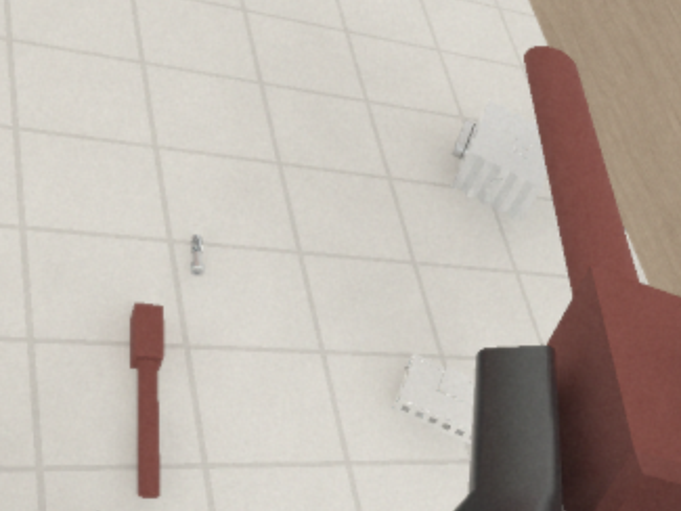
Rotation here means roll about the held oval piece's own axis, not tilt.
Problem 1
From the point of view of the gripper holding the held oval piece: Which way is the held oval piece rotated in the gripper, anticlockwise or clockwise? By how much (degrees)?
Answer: clockwise, 28 degrees
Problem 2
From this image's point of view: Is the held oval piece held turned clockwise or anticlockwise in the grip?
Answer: clockwise
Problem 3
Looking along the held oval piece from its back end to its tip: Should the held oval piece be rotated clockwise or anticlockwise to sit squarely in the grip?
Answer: anticlockwise
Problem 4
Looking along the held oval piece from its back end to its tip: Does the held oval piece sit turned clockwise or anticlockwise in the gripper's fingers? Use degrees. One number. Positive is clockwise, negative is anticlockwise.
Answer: 28
